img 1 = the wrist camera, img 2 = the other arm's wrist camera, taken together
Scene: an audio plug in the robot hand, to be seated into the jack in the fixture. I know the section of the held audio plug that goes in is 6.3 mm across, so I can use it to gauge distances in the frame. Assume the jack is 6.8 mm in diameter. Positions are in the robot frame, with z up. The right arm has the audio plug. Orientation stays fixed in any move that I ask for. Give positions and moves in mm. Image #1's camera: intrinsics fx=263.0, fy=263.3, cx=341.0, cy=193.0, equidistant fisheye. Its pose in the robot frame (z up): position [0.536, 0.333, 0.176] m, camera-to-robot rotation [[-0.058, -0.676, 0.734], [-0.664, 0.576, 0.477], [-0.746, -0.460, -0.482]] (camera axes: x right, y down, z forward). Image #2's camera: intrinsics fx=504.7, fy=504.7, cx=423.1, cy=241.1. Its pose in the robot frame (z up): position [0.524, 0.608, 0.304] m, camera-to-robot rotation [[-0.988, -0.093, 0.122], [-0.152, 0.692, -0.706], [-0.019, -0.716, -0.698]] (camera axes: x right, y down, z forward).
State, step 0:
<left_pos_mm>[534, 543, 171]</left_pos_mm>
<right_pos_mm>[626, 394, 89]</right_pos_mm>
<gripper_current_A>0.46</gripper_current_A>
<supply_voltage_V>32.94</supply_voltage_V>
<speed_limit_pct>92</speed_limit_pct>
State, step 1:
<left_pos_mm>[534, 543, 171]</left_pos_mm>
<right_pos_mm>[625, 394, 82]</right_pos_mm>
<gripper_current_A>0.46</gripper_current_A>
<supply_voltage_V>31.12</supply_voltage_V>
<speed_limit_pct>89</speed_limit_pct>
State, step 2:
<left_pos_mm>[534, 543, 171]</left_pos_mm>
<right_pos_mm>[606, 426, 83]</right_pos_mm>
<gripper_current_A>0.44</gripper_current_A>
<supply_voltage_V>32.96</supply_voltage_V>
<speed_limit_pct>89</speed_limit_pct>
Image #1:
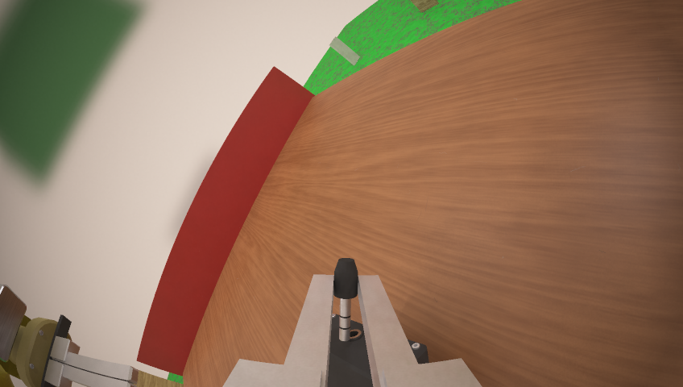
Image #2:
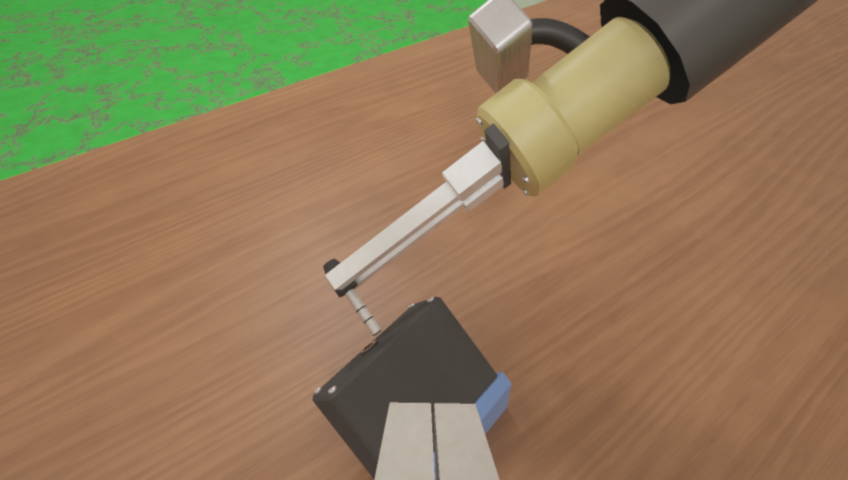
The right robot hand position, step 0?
[626, 394, 89]
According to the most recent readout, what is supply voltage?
32.96 V
